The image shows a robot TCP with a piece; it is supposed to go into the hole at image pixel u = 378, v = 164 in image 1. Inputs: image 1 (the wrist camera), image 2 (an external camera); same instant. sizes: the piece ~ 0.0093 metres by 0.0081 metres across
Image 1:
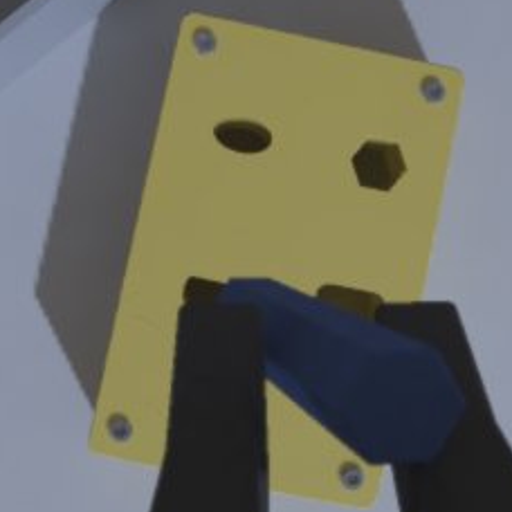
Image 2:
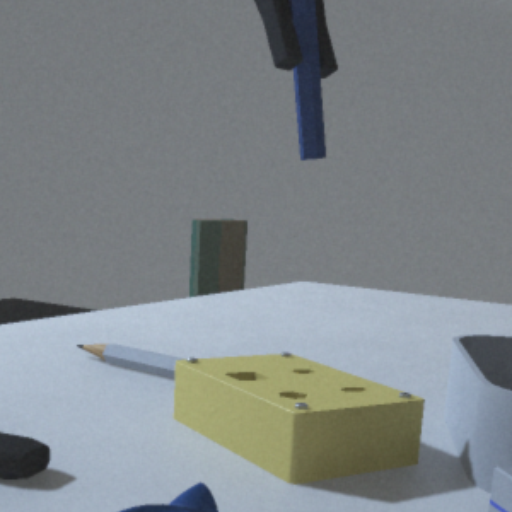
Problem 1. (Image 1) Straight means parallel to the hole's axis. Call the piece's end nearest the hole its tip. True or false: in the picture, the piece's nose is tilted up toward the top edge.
True

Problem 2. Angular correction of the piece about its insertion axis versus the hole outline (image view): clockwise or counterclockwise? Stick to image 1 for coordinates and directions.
clockwise

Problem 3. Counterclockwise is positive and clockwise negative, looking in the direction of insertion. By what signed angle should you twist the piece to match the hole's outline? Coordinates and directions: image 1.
-12°

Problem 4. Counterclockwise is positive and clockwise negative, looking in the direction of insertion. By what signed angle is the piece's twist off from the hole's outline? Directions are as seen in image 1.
+12°

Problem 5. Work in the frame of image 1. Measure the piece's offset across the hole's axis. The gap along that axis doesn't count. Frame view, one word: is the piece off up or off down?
down

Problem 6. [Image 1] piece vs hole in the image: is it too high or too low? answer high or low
low

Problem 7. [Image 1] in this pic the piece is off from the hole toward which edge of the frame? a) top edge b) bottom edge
b

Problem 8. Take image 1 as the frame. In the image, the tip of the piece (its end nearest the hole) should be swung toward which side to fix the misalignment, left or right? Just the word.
right

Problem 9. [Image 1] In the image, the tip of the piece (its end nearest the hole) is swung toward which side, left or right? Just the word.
left

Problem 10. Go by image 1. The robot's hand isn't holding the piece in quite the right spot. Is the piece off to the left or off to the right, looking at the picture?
It's off to the left.

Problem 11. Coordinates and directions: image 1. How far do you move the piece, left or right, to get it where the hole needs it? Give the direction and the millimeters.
25.8 mm right
